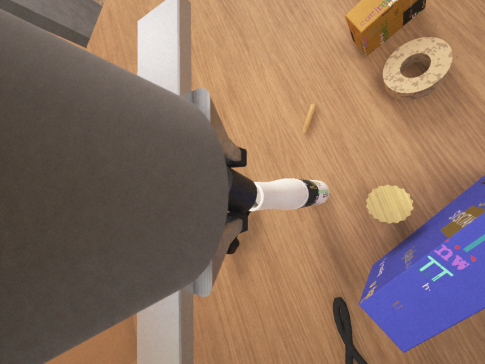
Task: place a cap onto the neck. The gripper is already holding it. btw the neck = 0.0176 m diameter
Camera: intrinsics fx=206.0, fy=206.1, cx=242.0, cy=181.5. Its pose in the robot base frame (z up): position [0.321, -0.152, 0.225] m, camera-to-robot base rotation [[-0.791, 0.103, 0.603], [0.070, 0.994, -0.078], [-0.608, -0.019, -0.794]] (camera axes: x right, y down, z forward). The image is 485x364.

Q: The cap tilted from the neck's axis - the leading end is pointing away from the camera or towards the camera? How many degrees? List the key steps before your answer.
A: Leading end at (241, 196)
10 mm back along its center line: (230, 190)
If it were straight, that would be at (230, 196)
The difference has a component of 0.1 px away from the camera
At about 1.45 px/mm, that's 0.1 / 1.45 = 0.1 mm
Its tail end leans asin(0.1 / 10) = 1° that way, so its leading end points towards the camera
So: towards, 1°
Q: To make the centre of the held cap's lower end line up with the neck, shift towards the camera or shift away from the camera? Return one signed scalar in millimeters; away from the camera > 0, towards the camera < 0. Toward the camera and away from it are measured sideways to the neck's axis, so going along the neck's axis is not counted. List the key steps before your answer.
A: Leading end at (241, 196), neck at (250, 196)
Gap along the axis ≈ 9.6 mm
Pushed straight on, it lands at (251, 195)
Its miss has a component of 0.9 px towards the camera
Scale that way ≈ 1.37 px/mm
Offset = 0.9 / 1.37 = 0.7 mm
So: 0.7
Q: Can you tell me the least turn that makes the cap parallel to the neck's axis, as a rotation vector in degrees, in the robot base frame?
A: [-18, 0, 0]
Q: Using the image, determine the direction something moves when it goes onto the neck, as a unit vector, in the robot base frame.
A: [0.00, 0.00, -1.00]
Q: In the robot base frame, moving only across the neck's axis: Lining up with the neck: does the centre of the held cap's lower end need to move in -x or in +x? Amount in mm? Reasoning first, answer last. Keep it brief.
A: Move down in the image ≈ 0.6 mm, along [0.01, 1.00, 0.00]
Move away from the camera ≈ 0.7 mm, along [1.00, -0.01, 0.00]
x: 0.6 × 0.01 + 0.7 × 1.0 = 0.7 mm
So: +x, 0.7 mm
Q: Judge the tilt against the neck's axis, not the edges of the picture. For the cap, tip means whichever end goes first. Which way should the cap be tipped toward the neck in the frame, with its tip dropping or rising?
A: rising
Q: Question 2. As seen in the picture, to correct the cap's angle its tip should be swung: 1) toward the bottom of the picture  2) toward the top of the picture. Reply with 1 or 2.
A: 2
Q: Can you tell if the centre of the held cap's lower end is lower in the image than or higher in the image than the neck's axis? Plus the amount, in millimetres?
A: higher, 0.6 mm
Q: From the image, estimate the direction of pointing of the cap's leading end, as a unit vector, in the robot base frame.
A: [-0.01, 0.31, -0.95]
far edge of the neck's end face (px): (239, 197)
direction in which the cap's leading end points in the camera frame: [0.61, 0.32, 0.73]
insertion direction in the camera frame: [0.61, 0.02, 0.79]
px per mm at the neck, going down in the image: 1.7
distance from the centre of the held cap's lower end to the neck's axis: 0.9 mm
